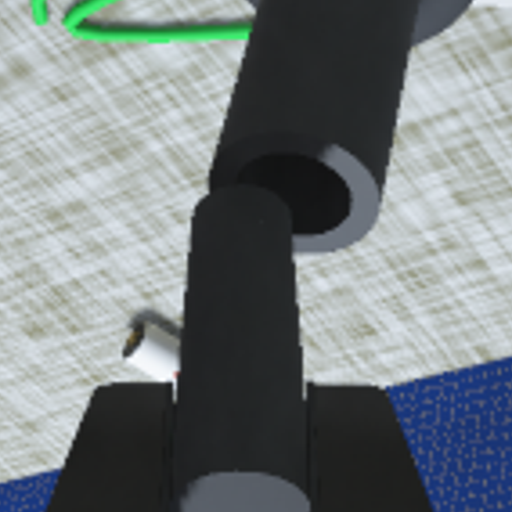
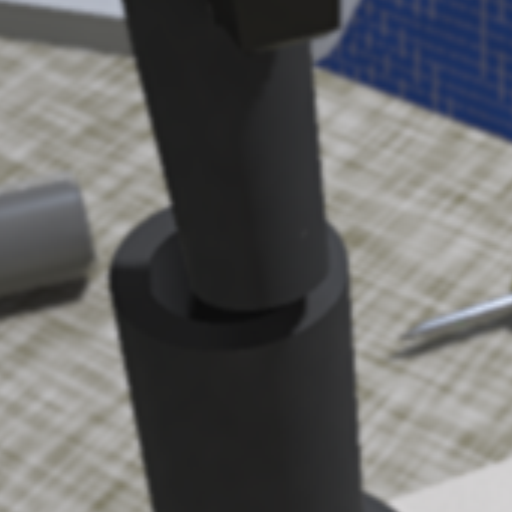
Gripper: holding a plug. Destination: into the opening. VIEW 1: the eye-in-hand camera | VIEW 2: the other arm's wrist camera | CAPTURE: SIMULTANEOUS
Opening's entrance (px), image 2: (228,267)
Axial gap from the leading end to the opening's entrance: 3 mm
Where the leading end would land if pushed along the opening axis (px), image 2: (263,304)
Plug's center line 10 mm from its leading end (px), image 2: (239,145)
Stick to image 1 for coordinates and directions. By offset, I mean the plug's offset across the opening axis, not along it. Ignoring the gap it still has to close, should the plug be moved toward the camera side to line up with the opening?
Yes
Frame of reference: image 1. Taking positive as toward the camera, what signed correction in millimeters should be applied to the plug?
+2 mm
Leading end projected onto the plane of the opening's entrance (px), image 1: (247,196)
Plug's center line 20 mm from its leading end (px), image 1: (240,376)
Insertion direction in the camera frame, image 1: [0.20, -0.76, 0.62]
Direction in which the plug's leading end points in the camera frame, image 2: [0.09, 0.79, 0.61]
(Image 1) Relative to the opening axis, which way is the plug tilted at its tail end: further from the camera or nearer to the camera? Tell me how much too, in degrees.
2° nearer
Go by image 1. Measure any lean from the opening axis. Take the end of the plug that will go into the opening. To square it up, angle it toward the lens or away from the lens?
Toward the lens
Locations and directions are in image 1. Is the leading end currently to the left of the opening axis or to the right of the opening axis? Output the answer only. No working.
Left
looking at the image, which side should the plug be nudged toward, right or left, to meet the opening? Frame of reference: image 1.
right
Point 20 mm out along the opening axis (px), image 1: (256,347)
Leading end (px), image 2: (260,271)
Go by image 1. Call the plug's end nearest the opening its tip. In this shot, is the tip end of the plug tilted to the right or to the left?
It's tilted to the left.
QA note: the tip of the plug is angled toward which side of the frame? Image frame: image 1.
Left
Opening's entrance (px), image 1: (293,195)
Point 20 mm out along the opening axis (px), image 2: (199,39)
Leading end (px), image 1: (241,218)
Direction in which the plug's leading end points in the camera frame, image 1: [0.01, -0.77, 0.64]
